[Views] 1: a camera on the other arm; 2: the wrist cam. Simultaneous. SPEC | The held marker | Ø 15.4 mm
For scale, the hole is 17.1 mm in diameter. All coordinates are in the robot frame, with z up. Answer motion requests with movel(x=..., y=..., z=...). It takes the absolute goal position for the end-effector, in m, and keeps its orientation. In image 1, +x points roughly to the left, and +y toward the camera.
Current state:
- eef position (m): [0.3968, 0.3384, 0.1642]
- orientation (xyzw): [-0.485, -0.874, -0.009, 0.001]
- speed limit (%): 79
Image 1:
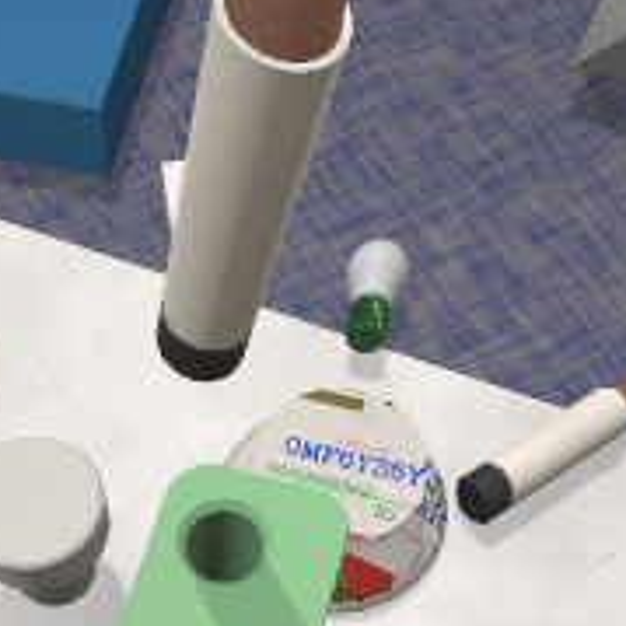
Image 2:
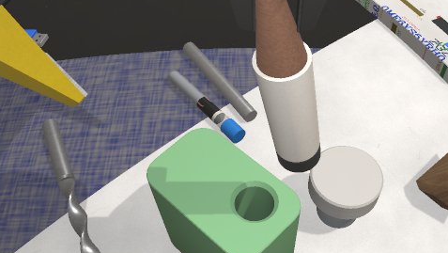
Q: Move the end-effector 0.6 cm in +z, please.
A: movel(x=0.3968, y=0.3384, z=0.1702)
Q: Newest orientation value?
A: [-0.485, -0.874, -0.009, 0.001]
